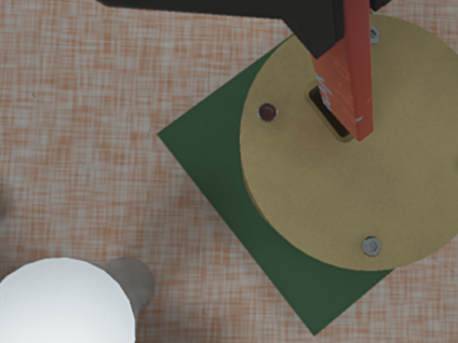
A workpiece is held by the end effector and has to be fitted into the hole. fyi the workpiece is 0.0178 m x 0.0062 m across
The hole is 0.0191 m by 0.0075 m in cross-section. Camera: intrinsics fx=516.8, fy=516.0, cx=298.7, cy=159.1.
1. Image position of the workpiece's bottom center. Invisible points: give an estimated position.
[348, 116]
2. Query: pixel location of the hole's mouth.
[334, 108]
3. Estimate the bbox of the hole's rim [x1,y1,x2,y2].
[307, 78, 361, 139]
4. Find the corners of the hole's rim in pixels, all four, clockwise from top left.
[307, 92], [325, 78], [361, 125], [343, 139]
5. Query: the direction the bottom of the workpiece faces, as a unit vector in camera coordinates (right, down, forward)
[0.15, 0.27, 0.95]
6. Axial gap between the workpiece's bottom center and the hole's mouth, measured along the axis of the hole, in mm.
Hard to tell from nearly end-on: probably 0 to 13 mm. A side view would settle it.
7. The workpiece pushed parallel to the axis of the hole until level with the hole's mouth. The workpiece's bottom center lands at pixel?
[341, 121]
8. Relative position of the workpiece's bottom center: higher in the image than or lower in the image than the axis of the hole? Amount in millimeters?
Lower, 4.1 mm
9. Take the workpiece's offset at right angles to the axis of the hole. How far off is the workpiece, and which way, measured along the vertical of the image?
4.1 mm toward the bottom
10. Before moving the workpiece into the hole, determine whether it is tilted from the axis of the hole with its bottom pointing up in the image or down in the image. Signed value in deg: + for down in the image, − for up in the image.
+11
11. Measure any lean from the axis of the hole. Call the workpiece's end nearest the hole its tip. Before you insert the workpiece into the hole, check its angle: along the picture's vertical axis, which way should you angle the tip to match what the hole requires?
Up
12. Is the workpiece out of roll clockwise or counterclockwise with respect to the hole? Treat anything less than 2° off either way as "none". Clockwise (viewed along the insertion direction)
none
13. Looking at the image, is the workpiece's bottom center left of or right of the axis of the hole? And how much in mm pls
Right, 2.3 mm
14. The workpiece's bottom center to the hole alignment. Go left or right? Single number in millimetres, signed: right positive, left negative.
-2.3
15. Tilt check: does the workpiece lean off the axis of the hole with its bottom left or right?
Right
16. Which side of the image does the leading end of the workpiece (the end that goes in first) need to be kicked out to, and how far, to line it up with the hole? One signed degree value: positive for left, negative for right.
14°
